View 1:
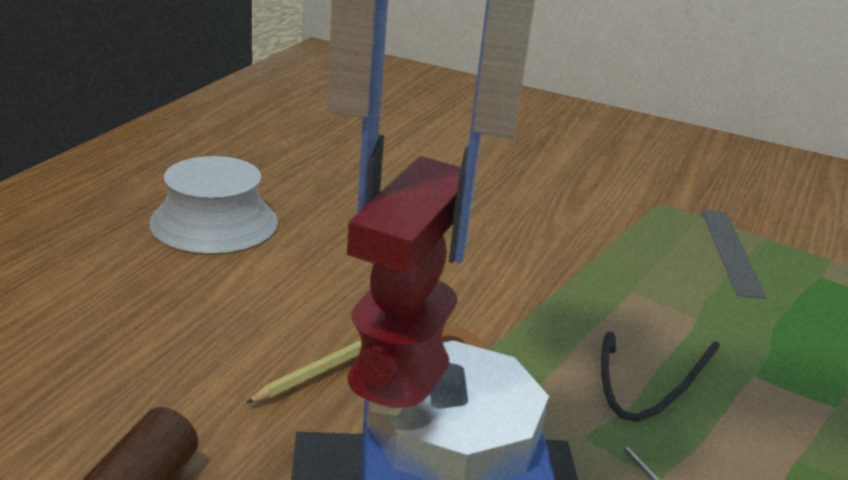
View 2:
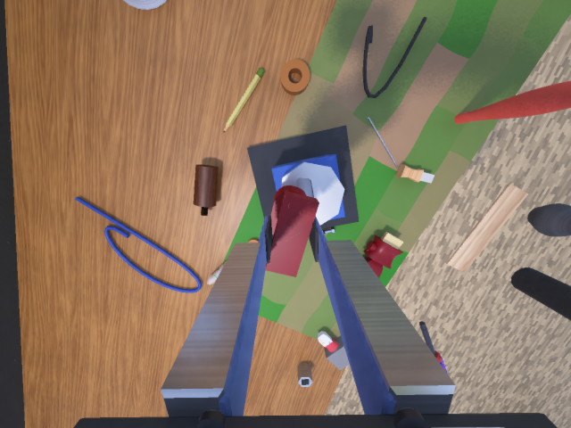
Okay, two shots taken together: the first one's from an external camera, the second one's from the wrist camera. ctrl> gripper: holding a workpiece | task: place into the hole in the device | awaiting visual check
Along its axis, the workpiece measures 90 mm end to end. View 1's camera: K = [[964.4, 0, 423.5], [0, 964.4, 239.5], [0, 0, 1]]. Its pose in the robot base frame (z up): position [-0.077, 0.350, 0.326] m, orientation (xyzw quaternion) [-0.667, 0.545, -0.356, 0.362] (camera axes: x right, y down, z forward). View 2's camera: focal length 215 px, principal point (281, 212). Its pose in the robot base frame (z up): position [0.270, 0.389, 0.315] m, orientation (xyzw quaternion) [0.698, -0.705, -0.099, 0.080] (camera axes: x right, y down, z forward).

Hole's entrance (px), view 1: (447, 384)
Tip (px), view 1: (396, 395)
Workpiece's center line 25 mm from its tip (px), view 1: (401, 344)
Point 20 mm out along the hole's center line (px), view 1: (452, 343)
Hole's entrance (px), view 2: (305, 191)
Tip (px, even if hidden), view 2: (288, 204)
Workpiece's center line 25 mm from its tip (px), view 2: (288, 211)
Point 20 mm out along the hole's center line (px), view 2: (307, 195)
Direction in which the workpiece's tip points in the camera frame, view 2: [0.01, -0.29, 0.96]
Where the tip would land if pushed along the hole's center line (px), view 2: (288, 204)
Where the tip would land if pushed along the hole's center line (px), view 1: (396, 396)
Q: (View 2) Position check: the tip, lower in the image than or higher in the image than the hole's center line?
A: Lower
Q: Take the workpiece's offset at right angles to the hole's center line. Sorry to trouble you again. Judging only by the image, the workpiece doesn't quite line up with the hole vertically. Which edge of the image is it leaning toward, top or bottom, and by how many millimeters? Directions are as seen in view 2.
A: Bottom, 13.3 mm
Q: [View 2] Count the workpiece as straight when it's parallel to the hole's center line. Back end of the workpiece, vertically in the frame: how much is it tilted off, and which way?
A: 2.4°, down
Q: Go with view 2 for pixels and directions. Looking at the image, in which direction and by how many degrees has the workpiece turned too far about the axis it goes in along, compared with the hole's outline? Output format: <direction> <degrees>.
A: clockwise 26.3
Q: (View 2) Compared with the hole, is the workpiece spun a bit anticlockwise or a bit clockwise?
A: clockwise
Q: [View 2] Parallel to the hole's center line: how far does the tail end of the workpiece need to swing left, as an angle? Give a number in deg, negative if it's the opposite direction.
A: 0.9
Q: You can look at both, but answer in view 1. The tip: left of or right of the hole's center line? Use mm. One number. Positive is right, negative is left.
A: -19.6
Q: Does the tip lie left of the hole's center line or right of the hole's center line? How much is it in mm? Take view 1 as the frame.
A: 19.6 mm left
